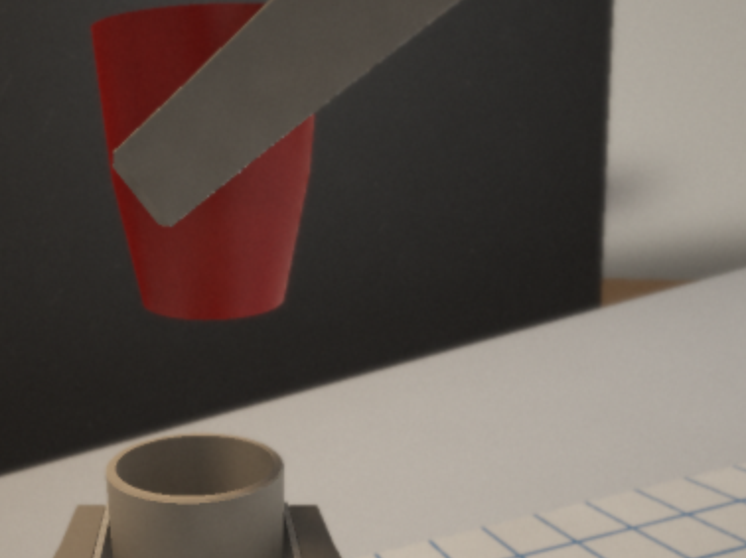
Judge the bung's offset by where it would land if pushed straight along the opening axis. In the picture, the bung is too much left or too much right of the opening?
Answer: Too much right

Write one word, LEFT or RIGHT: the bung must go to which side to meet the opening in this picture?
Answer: LEFT

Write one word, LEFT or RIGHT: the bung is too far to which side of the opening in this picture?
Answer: RIGHT

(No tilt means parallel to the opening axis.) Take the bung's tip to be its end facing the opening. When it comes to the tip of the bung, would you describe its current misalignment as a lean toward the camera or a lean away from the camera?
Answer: Away

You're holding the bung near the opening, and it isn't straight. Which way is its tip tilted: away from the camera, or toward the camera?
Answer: away

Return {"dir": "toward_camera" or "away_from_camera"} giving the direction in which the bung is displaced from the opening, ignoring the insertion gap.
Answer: {"dir": "toward_camera"}

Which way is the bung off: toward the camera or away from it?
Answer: Toward the camera, 5.1 mm.

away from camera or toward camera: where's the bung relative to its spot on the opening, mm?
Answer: toward camera, 5.1 mm
